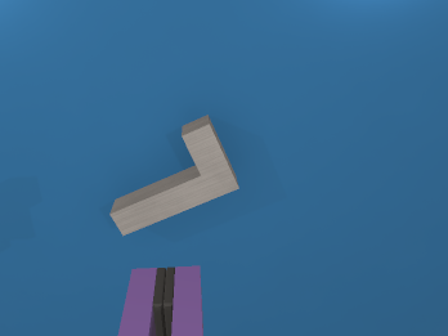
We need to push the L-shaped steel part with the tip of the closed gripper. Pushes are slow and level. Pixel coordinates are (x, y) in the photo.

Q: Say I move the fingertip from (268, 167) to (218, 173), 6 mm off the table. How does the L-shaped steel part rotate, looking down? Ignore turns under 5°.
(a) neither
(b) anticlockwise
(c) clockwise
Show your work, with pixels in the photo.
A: In the photo, it goes mostly left.
The center of mass is at (181, 182).
The push's line passes through the center of mass.
Pushing left, through the center of mass, slides it with almost no turn.
Answer: a
